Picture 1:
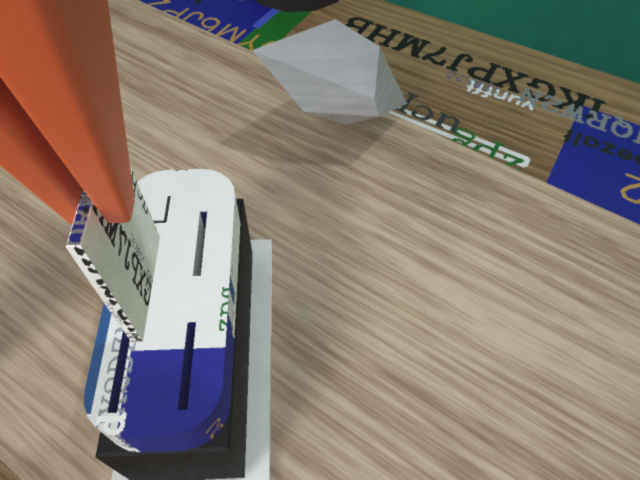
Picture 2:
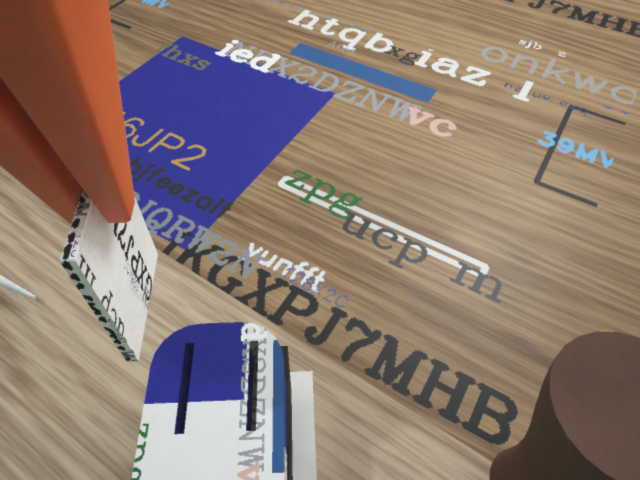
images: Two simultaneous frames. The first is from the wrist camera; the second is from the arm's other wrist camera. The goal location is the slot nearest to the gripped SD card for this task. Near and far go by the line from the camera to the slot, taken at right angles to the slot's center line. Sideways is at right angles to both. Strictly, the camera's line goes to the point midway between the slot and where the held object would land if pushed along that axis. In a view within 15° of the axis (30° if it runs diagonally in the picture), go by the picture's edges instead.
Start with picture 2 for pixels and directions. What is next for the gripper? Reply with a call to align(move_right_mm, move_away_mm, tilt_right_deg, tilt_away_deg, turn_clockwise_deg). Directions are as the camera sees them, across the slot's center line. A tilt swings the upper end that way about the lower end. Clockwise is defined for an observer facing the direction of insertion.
align(0.0, 0.0, 0, 0, 0)
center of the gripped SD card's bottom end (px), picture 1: x=147, y=286
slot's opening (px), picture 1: x=187, y=363
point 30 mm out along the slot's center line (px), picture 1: x=160, y=312
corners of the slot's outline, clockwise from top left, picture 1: x=187, y=322, x=196, y=321, x=187, y=409, x=177, y=410
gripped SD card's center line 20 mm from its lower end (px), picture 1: x=116, y=227
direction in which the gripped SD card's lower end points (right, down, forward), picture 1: [-0.01, 0.58, 0.81]
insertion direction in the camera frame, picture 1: [-0.01, 0.58, 0.81]
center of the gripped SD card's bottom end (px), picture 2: x=143, y=304
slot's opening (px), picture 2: x=184, y=386
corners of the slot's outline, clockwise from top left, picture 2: x=185, y=343, x=194, y=342, x=184, y=433, x=173, y=434
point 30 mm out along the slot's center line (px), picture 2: x=157, y=331
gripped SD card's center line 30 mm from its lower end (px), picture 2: x=92, y=202
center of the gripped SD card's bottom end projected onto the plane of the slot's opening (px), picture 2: x=184, y=385
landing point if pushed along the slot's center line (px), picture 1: x=187, y=364
